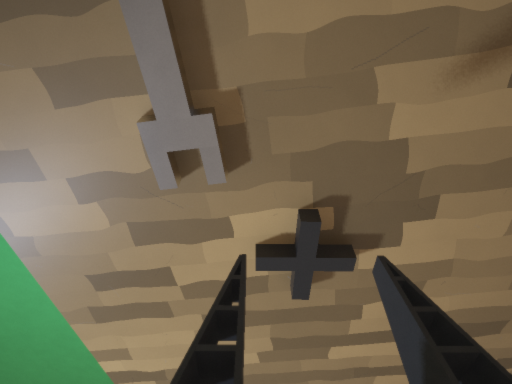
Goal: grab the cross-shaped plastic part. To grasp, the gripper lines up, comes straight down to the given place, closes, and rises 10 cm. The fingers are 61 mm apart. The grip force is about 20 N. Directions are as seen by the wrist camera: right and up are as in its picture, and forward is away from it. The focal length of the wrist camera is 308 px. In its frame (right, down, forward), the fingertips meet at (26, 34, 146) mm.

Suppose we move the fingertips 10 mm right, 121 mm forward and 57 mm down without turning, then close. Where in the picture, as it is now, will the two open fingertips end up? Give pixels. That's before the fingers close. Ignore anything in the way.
(262, 296) and (332, 297)

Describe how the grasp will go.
The fingers miss it, and close on air.

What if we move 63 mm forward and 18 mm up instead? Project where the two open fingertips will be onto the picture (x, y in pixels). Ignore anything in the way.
(249, 214) and (339, 215)

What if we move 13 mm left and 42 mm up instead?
(218, 173) and (346, 174)
